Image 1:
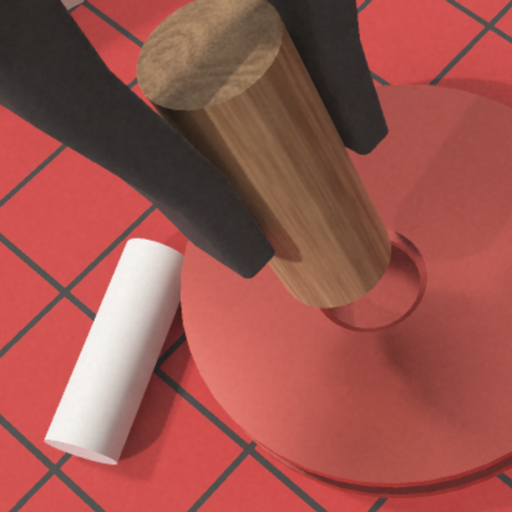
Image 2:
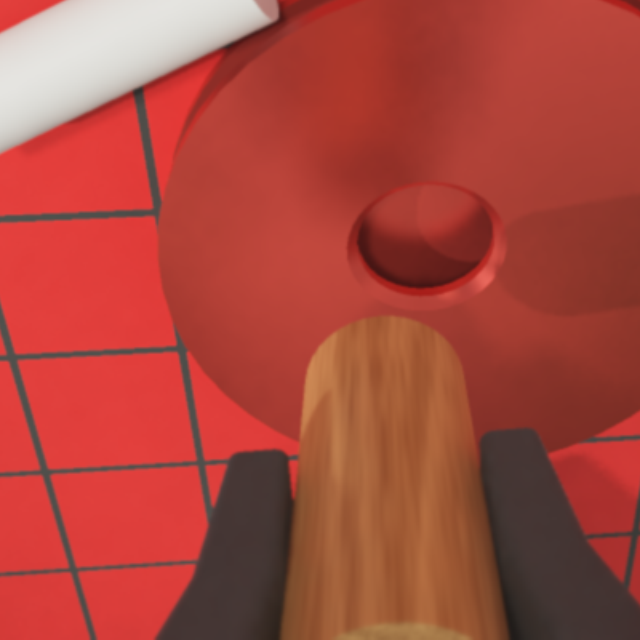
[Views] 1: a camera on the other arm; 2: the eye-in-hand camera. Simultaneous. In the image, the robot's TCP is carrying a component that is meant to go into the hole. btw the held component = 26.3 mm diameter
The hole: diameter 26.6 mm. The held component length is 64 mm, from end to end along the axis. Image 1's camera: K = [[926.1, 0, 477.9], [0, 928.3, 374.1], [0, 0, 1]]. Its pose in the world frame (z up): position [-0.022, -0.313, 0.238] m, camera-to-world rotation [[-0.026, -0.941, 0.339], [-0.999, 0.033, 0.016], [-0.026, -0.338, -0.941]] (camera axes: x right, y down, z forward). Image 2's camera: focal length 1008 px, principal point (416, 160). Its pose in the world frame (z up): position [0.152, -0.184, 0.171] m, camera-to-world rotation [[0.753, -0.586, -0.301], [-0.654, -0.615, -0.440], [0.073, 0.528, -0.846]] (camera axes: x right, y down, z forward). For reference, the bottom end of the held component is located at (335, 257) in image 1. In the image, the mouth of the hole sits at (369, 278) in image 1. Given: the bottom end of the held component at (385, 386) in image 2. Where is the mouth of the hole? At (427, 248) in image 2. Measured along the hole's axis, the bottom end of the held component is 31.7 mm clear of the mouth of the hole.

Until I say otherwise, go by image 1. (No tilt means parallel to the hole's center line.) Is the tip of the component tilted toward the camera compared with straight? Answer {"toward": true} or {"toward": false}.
{"toward": true}

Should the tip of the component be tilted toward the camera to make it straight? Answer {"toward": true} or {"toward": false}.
{"toward": false}

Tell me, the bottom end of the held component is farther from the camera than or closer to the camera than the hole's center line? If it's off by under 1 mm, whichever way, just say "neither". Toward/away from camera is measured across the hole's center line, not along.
closer

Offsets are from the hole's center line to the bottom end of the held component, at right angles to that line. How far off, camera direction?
8 mm too close to the camera.
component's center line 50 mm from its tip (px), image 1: (243, 106)
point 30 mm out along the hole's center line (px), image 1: (351, 222)
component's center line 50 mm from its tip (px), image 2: (393, 618)
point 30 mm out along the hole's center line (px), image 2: (441, 358)
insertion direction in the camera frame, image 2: [-0.07, -0.53, 0.85]
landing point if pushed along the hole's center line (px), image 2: (377, 268)
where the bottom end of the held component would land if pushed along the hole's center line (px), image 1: (356, 313)

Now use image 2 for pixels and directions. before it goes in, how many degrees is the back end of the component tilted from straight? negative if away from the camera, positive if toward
+12°

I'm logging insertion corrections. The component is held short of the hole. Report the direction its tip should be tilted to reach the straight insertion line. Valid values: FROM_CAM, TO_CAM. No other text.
TO_CAM

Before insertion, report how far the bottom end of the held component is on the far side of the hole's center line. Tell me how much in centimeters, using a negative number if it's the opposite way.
0.3

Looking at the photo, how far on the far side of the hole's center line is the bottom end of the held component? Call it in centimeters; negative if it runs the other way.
0.3
